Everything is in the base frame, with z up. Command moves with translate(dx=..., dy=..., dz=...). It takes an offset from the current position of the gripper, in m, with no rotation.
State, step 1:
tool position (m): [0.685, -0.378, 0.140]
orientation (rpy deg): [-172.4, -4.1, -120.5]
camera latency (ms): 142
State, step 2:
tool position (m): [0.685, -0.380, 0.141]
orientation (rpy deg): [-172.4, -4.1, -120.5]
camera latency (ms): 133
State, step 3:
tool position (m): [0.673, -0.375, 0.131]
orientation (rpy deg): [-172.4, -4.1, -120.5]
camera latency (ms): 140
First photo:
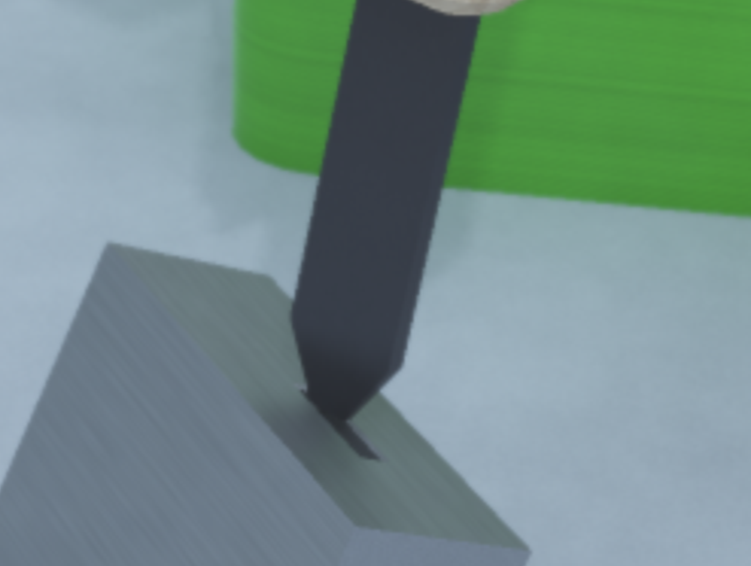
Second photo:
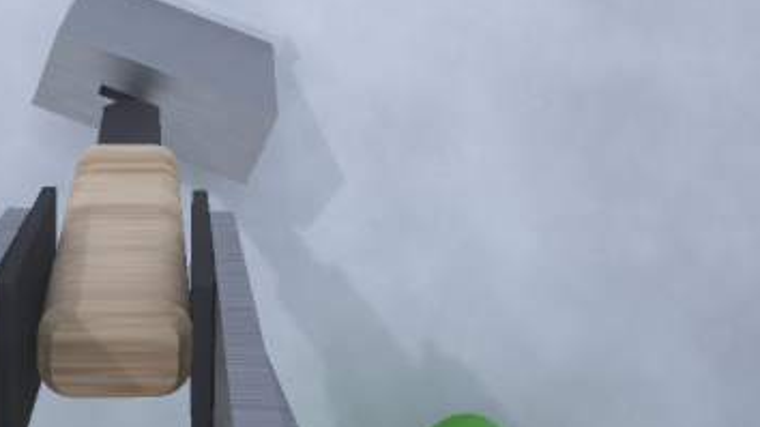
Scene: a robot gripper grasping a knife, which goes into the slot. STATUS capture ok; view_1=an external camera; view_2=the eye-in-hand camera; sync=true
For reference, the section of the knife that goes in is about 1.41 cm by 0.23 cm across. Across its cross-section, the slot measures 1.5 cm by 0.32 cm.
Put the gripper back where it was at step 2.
translate(dx=0.012, dy=-0.005, dz=0.010)
